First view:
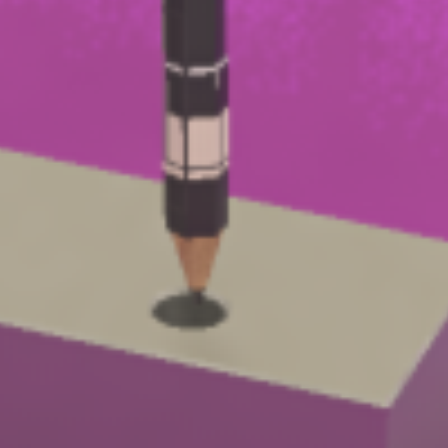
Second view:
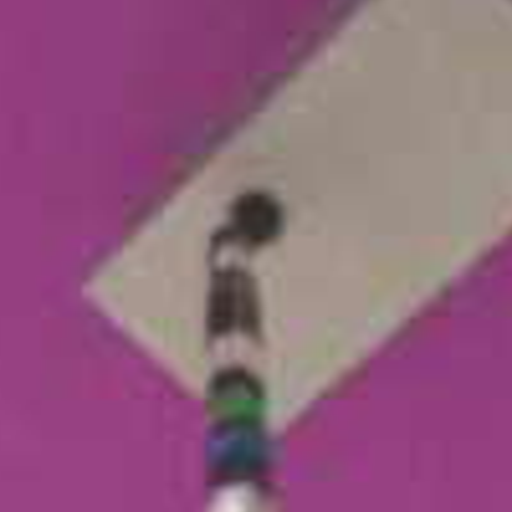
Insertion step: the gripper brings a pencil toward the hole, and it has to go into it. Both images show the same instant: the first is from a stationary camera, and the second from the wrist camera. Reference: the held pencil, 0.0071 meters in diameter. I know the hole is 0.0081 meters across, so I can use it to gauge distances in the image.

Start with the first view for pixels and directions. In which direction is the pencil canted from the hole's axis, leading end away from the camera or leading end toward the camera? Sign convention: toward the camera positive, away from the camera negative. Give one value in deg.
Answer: +7

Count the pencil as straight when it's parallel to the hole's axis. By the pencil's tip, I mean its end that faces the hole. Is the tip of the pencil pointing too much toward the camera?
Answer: Yes

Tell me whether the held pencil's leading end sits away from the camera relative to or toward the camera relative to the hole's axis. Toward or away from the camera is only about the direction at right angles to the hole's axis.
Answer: toward

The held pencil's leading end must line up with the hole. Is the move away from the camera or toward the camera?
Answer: away

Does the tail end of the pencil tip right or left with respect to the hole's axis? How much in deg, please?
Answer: left, 3°

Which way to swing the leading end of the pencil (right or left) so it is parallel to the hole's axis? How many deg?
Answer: left, 3°

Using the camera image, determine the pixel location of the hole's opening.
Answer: (189, 307)

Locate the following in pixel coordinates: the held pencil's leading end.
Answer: (197, 304)

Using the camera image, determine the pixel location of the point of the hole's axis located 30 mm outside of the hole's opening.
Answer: (198, 67)

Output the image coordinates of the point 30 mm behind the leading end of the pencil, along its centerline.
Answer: (194, 47)

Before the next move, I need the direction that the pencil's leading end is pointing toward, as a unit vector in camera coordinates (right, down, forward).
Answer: [0.02, 0.91, 0.42]

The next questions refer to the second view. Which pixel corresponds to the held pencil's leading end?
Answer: (229, 222)

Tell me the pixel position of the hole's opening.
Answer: (255, 220)

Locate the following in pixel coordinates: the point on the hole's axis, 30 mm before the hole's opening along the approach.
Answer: (231, 306)

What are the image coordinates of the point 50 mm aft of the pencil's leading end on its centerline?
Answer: (235, 383)

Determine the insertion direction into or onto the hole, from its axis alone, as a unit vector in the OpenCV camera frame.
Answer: [0.13, -0.54, 0.83]

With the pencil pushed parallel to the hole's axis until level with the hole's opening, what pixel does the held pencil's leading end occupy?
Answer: (231, 215)

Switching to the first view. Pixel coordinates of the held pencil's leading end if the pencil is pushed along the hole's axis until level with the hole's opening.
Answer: (196, 323)

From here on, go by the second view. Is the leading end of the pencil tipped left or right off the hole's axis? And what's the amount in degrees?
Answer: left, 7°

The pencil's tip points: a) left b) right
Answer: a
